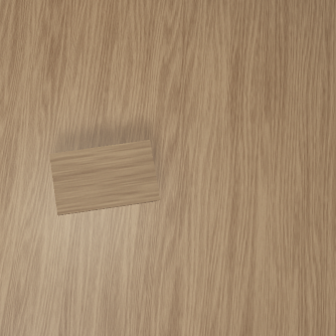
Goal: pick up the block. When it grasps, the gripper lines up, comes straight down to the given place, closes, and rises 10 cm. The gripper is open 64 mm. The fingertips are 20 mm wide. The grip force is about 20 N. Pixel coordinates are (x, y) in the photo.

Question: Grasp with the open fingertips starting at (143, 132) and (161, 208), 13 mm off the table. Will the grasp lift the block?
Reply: Yes.
